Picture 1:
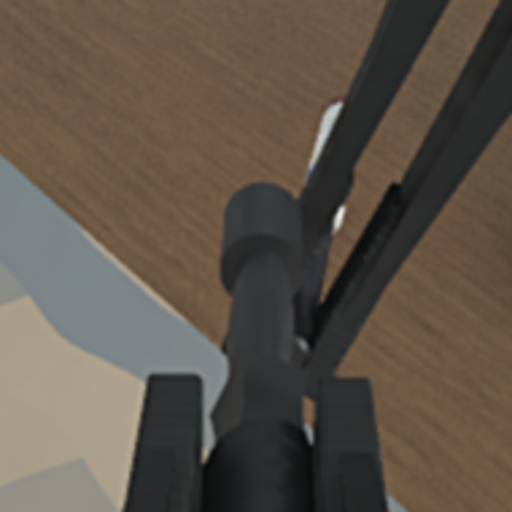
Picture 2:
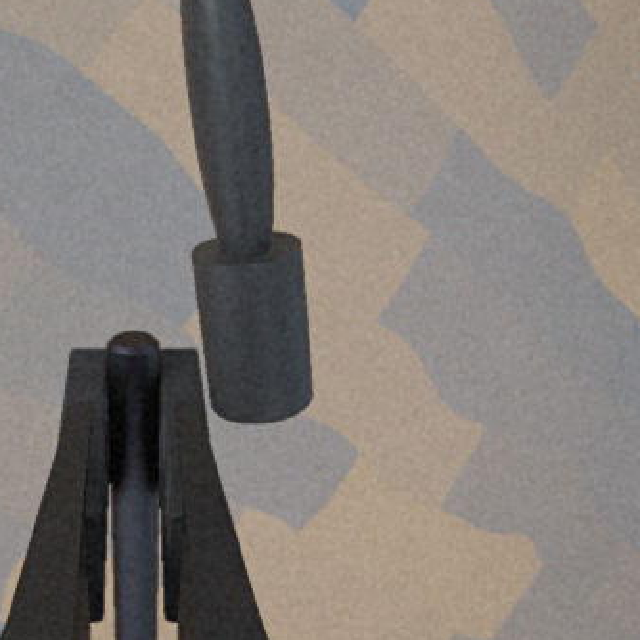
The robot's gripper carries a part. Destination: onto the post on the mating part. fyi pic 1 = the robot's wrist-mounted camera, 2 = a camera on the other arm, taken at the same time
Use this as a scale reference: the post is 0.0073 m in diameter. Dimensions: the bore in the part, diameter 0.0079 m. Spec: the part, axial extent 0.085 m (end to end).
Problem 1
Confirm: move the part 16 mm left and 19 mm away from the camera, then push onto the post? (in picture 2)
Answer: No. Tilt the part's tail end 8° right, pivoting on its leading end. Then make that move, and push it straight on.
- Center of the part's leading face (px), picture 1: (262, 216)
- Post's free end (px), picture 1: (287, 355)
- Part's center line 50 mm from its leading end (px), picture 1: (258, 393)
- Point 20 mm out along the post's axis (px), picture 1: (273, 415)
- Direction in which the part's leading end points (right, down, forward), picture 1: [0.02, -0.42, 0.91]
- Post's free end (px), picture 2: (133, 339)
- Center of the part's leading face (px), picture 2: (262, 400)
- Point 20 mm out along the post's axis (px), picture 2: (132, 196)
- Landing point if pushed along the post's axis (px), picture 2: (261, 406)
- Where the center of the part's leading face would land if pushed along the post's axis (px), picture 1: (263, 214)

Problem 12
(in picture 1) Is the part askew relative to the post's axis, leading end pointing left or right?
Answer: Left

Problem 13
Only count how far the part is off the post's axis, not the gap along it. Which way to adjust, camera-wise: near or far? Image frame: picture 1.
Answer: Far.
